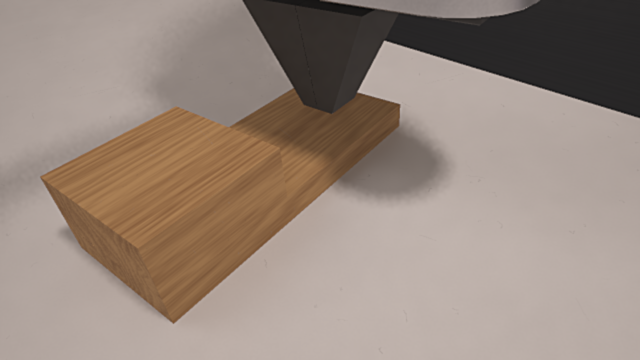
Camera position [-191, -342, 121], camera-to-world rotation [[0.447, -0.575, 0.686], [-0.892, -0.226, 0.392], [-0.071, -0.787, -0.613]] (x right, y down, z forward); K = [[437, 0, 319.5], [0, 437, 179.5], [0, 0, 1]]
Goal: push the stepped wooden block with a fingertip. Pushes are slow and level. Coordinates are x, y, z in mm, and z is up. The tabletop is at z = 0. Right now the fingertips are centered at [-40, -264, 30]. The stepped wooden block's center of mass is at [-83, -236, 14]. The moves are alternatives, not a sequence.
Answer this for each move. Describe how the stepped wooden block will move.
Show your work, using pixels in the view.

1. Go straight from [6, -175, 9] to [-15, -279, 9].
Center of mass: [226, 174]
Path: [234, 76] to [382, 123]
Looking along the push, its line passes 75 mm left of the center of mass.
Pushing on the left turns it clockwise.
Answer: It slides, and turns clockwise by about 35° (seen from above).

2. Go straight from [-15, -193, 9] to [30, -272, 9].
Center of mass: [226, 174]
Path: [238, 96] to [396, 83]
Looking along the push, its line passes 81 mm left of the center of mass.
Pushing on the left turns it clockwise.
Answer: It slides, and turns clockwise by about 20° (seen from above).
